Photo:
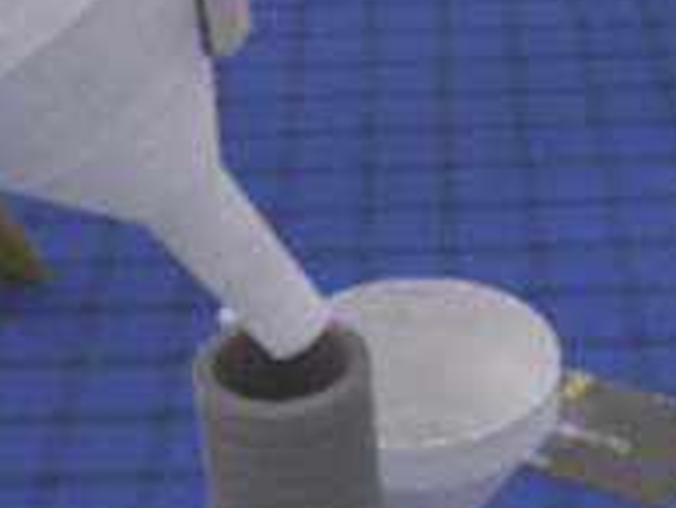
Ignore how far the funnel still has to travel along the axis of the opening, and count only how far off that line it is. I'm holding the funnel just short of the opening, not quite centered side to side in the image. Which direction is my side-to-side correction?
Leftward.
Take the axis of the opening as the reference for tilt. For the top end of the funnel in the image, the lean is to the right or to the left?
left
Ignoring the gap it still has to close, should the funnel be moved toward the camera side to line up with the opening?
Yes
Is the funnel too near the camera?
No
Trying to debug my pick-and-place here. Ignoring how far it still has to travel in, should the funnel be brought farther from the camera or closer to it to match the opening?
Closer
